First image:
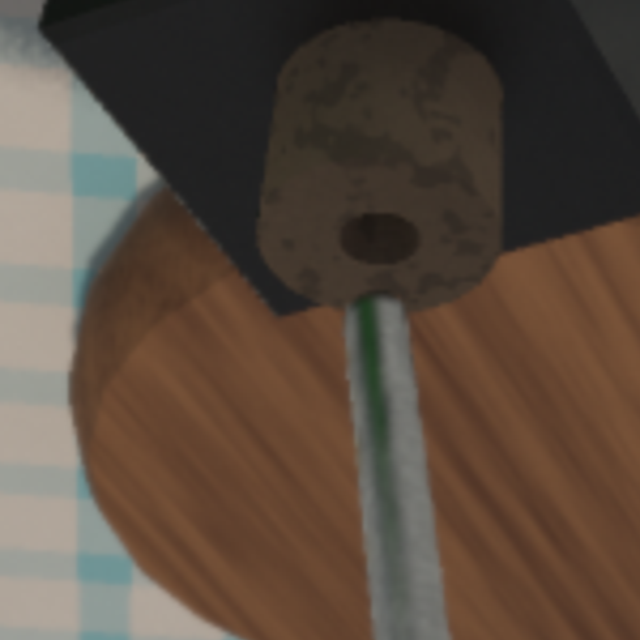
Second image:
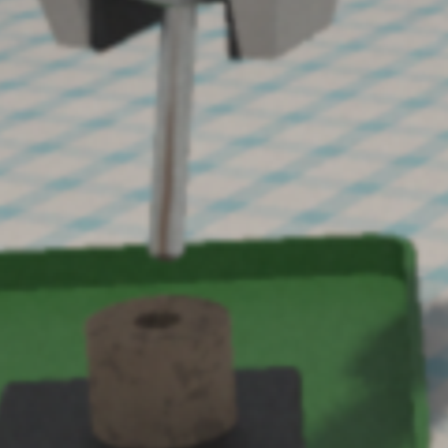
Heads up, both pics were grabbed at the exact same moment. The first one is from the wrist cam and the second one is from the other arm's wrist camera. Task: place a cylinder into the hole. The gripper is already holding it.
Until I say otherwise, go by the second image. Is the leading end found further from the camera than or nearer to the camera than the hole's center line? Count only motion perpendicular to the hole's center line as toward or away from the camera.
further
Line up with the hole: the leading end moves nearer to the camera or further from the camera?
nearer
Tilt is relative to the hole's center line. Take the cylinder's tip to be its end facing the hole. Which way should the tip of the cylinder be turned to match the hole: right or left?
Right
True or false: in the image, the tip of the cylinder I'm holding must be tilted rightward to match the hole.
True
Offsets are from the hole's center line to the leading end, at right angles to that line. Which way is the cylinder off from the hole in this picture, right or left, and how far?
Right, 1.5 mm
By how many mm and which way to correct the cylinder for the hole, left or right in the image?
1.5 mm left
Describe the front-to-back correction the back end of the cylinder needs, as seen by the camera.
Leaning away from the camera
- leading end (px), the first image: (372, 295)
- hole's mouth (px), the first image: (379, 239)
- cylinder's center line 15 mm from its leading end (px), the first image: (395, 495)
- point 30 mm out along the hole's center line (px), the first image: (350, 633)
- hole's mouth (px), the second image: (157, 320)
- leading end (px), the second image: (165, 259)
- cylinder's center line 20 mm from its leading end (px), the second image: (173, 117)
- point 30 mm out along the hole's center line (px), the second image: (141, 97)
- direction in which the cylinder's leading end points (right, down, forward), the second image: [-0.10, 0.93, 0.36]
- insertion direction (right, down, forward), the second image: [0.04, 0.97, 0.25]
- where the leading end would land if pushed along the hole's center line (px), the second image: (168, 312)
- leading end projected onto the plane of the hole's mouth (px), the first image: (378, 213)
